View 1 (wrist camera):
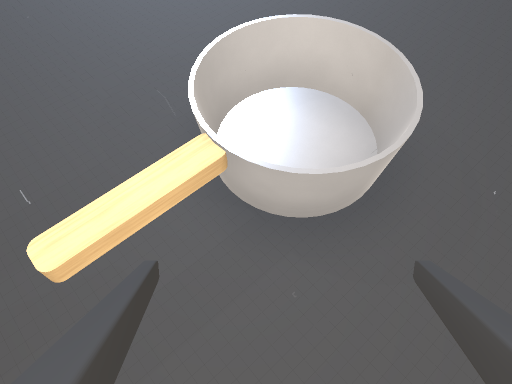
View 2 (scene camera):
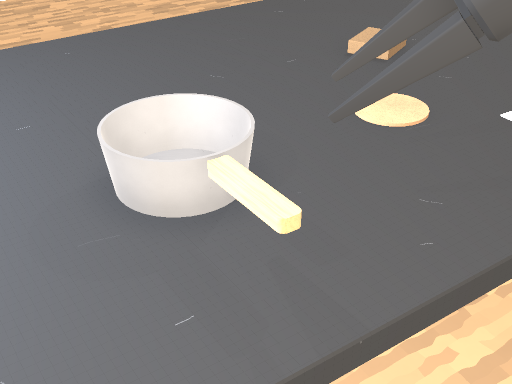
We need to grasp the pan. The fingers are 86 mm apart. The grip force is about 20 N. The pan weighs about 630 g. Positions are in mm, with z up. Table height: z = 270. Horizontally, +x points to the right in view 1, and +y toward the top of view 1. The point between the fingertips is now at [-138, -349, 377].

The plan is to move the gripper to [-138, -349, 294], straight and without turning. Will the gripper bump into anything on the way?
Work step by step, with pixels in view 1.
Path of the gripper's tip: [286, 269] to [275, 329]
Height above the table: 107 mm to 24 mm
Nothing is in the way.
Answer: No.
